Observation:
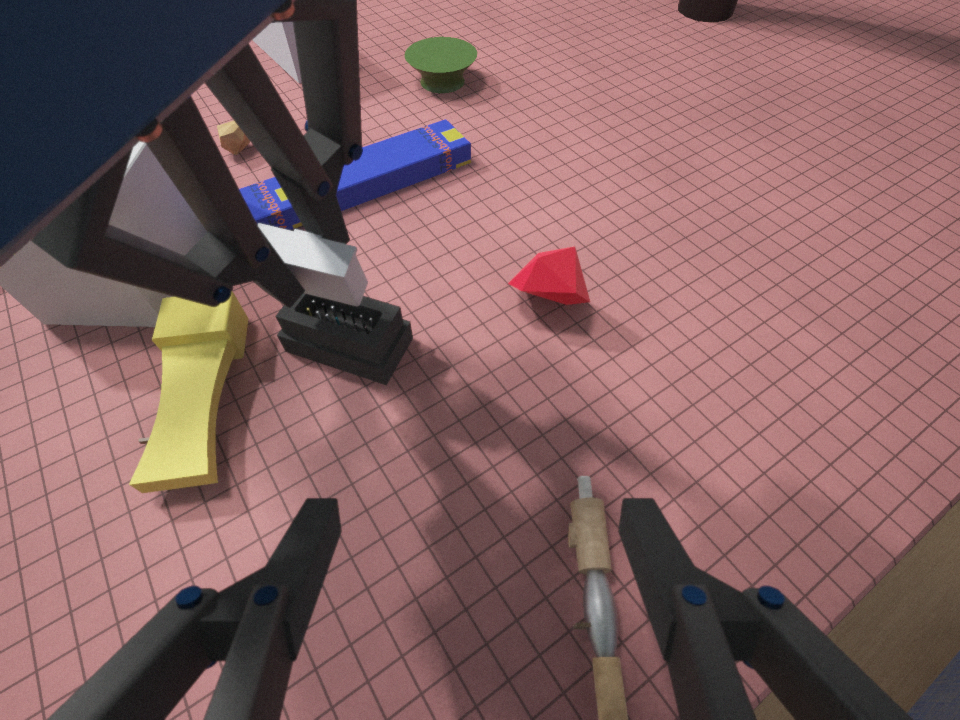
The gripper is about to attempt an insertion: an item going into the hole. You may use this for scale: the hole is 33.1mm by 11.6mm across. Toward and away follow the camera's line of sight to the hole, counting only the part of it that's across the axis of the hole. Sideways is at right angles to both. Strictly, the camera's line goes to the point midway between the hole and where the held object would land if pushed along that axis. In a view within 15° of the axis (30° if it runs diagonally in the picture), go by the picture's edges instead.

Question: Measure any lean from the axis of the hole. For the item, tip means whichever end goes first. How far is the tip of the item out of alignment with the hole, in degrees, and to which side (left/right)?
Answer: 7 degrees, right
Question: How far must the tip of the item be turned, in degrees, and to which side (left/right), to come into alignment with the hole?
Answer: 7 degrees, left
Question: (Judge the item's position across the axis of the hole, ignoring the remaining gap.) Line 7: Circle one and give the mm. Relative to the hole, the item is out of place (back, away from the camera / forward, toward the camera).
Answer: Back, away from the camera, 3 mm
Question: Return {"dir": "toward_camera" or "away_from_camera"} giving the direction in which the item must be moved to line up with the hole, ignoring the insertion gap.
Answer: {"dir": "toward_camera"}
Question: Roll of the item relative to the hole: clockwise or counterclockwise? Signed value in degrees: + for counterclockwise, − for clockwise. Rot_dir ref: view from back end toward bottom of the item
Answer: 5
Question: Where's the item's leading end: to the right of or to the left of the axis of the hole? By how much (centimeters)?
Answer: left, 0.2 cm
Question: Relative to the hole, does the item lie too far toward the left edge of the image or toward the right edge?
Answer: It lies too far toward the left edge.
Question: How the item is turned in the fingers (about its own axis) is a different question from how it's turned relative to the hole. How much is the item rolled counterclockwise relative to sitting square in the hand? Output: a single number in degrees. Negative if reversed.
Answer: 19
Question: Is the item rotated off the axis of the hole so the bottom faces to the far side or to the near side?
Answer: far side
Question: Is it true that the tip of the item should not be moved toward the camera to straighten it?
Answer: No
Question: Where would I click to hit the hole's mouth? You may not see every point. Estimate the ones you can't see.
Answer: (338, 311)
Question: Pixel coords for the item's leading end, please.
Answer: (322, 283)
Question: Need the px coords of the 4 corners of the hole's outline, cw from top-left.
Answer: (308, 289), (383, 312), (369, 334), (292, 310)
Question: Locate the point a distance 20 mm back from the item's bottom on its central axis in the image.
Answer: (304, 255)
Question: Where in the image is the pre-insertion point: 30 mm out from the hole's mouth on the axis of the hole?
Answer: (318, 254)
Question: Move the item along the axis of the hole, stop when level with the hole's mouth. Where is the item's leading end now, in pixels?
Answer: (331, 308)
